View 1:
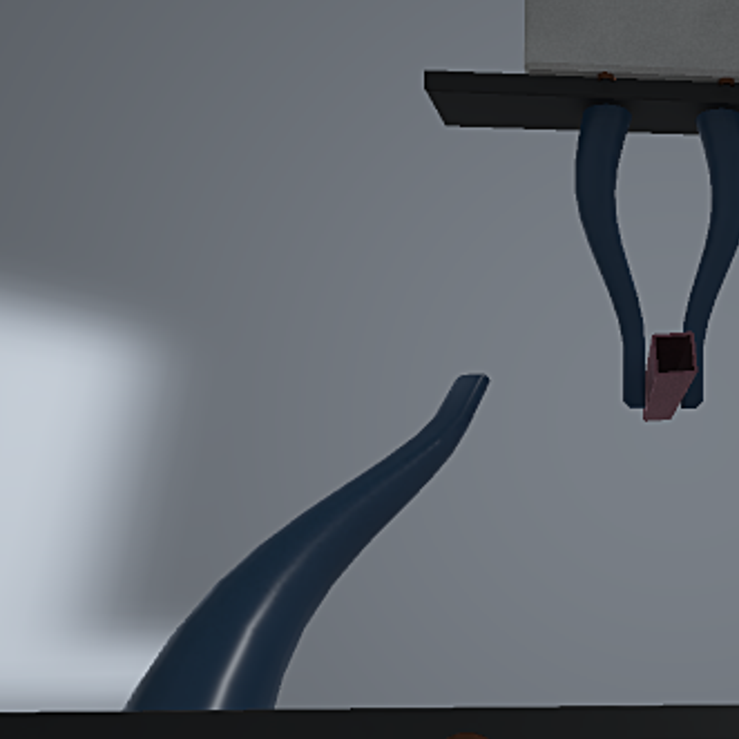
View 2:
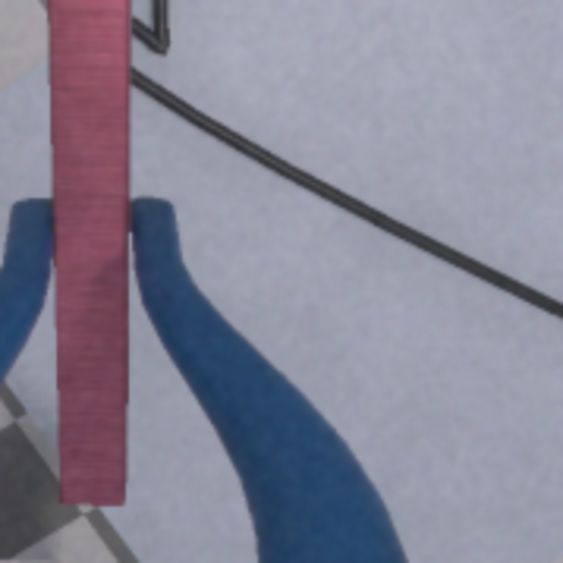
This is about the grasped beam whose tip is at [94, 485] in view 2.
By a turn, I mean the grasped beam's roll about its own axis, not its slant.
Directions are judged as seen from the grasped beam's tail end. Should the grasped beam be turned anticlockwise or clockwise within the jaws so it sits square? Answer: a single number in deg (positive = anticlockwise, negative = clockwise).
5
